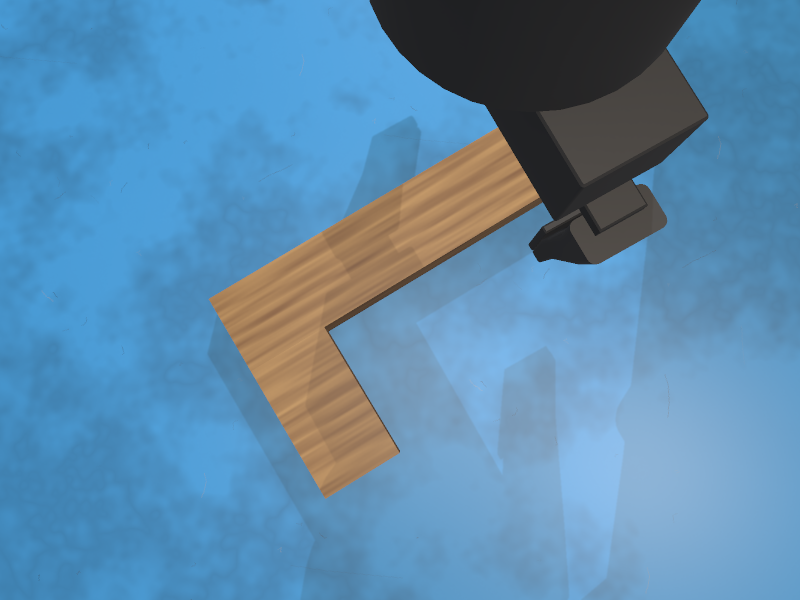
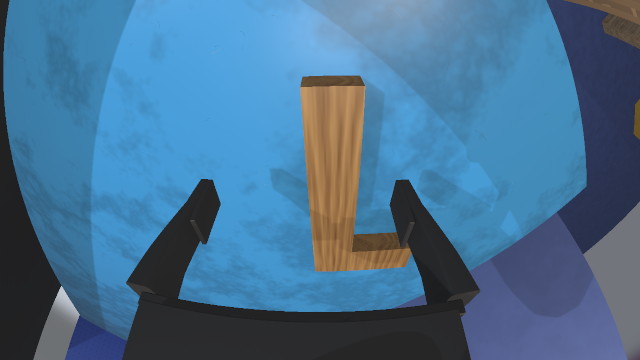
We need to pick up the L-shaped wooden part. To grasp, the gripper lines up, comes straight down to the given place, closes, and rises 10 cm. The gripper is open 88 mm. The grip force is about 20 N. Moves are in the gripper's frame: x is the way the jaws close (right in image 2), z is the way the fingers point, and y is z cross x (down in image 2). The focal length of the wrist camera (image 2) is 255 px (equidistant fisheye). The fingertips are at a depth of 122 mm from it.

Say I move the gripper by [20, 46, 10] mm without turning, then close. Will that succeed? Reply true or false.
false

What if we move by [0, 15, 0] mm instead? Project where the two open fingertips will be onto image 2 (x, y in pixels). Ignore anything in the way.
[224, 211] and [387, 212]

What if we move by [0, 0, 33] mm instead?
[233, 154] and [380, 154]

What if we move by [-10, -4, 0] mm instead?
[198, 185] and [374, 186]

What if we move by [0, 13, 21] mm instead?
[232, 183] and [380, 183]
